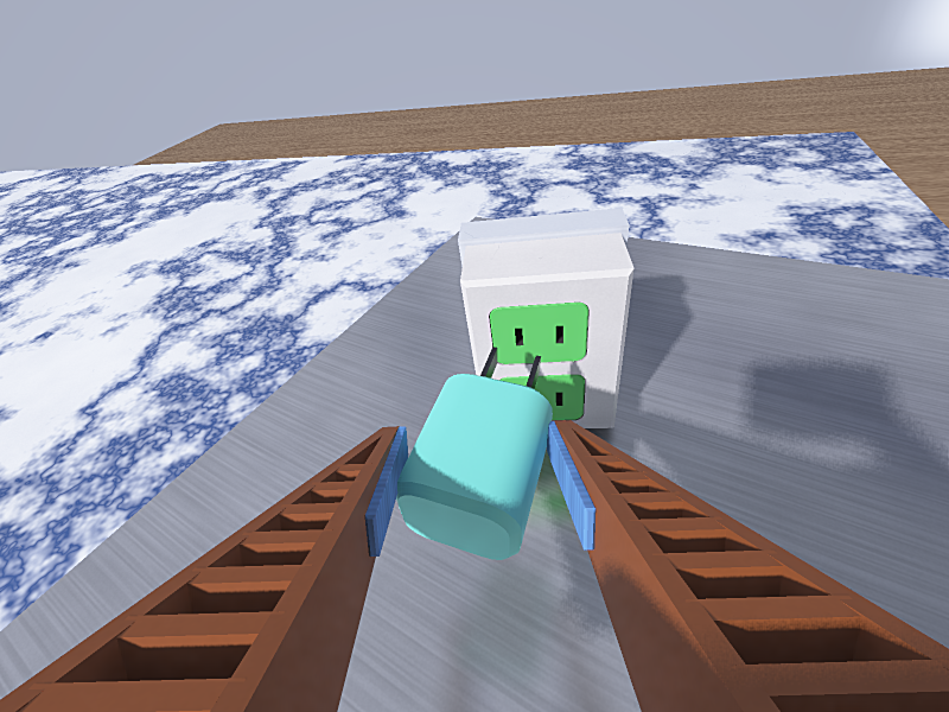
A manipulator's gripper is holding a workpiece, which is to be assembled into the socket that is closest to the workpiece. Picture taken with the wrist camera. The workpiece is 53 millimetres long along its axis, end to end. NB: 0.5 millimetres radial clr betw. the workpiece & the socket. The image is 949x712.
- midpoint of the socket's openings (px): x=539, y=335
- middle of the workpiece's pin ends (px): x=516, y=358
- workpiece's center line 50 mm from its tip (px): x=458, y=516
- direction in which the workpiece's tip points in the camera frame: [0.33, -0.68, 0.65]
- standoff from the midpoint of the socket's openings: 15 mm
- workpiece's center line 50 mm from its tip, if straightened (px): x=517, y=519
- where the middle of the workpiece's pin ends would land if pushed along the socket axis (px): x=516, y=326
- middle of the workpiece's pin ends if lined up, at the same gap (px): x=541, y=367

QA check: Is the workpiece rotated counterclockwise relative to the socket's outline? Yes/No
No

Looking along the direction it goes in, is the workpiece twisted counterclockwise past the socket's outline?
No.

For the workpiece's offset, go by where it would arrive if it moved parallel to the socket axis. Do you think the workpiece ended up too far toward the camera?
Yes

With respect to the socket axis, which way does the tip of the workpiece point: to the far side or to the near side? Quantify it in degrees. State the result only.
near side, 2°

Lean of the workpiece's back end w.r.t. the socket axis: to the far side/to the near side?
far side

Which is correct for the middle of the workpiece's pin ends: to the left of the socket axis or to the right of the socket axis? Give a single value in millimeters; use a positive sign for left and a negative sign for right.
7

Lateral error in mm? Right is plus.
-7 mm
